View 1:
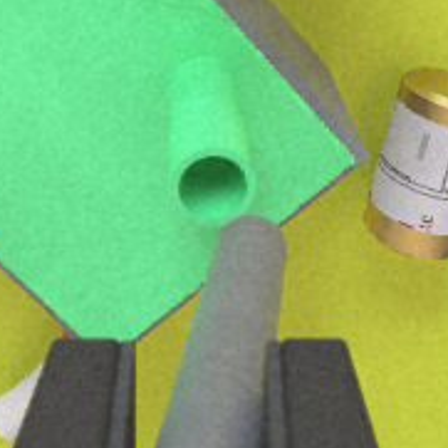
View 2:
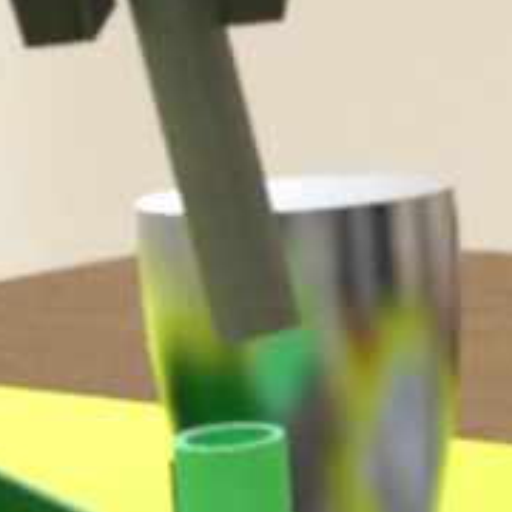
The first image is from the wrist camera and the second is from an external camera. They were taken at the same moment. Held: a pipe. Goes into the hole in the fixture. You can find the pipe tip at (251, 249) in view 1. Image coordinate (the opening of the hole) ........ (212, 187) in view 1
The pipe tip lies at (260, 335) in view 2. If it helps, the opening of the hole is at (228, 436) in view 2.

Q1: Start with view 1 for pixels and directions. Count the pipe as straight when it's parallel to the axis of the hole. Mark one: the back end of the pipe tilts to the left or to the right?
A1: left
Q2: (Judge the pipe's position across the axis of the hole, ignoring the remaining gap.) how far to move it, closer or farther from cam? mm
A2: closer, 4.4 mm
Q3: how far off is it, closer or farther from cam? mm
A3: farther, 4.4 mm
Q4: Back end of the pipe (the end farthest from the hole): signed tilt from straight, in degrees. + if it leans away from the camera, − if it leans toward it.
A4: -7°
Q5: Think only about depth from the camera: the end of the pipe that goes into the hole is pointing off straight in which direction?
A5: Away from the camera
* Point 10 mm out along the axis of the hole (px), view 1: (215, 216)
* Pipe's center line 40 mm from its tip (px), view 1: (220, 395)
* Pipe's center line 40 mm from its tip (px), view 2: (185, 46)
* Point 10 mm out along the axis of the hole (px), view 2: (222, 365)
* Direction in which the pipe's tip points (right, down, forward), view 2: [0.24, 0.97, 0.07]
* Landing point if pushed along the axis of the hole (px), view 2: (268, 439)
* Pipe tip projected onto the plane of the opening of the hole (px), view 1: (244, 205)
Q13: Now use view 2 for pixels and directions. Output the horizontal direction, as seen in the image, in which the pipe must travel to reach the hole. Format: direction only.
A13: left
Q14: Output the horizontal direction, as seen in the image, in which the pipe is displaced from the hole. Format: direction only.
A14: right
